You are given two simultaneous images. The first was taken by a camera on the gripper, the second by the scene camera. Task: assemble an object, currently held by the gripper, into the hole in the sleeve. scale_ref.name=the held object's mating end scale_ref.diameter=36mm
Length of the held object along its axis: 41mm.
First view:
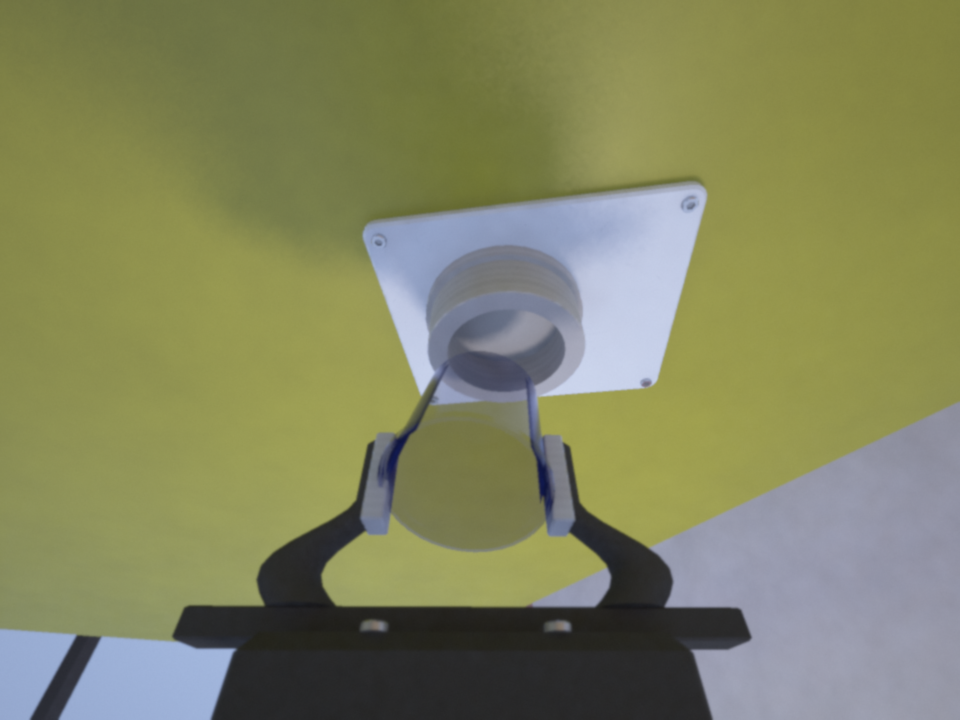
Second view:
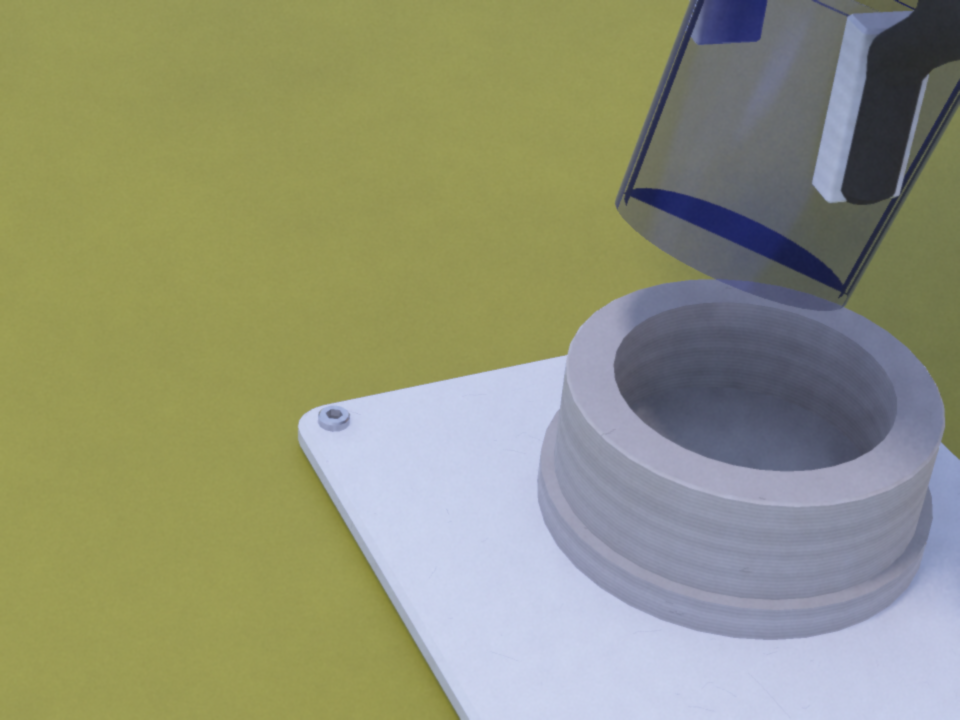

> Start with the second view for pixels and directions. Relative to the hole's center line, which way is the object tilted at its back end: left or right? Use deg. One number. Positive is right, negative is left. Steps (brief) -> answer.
Leading end at (731, 248)
30 mm back along its center line: (822, 55)
If it were straight, that would be at (767, 57)
The difference has a component of 53.2 px right
At about 7.49 px/mm, that's 53.2 / 7.49 = 7.1 mm
Its back end leans asin(7.1 / 30) = 14° that way, so its leading end points left
Answer: 14
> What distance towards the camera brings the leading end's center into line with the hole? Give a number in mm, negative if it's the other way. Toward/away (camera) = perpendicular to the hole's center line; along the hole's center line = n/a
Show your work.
The second view: leading end at (731, 248), hole at (754, 381)
The first view: leading end at (481, 400), hole at (506, 354)
Let g be the gap along the axis, d the offset away from the second view's camera, and s the offset to the right in the second view
s ≈ -7.0 mm
In the second view it looks 17.9 mm out along the axis: 0.82 g + 0.57 d + 0.01 s = 17.9
In the first view it looks 14.4 mm out along the axis: 0.72 g - 0.4 d - 0.57 s = 14.4
Solving: g = 17.8 mm, d = 6.0 mm
Answer: 6.0
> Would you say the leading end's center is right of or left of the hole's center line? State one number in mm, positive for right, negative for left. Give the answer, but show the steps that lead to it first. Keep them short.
Leading end at (731, 248), hole at (754, 381)
Gap along the axis ≈ 17.8 mm
Pushed straight in, it lands at (712, 350)
Its miss has a component of 48.0 px left
Scale that way ≈ 6.88 px/mm
Offset = 48.0 / 6.88 = 7.0 mm
Answer: -7.0
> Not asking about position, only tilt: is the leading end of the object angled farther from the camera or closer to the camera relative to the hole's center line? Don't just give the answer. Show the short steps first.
If it were straight, the object would be seen about 59° from end-on
It's seen about 75° from end-on
Its back end leans 75 - 59 = 16° farther from the camera, so its leading end points closer to the camera
Answer: Closer
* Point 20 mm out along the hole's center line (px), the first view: (508, 400)
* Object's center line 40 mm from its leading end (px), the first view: (464, 488)
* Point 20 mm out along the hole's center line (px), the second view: (779, 265)
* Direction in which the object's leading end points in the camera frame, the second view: [-0.36, 0.86, 0.36]
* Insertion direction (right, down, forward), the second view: [-0.08, 0.81, 0.58]
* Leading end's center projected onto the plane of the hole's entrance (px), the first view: (481, 361)
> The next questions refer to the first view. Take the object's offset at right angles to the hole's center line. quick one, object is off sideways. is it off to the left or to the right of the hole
to the left
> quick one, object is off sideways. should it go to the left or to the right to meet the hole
to the right
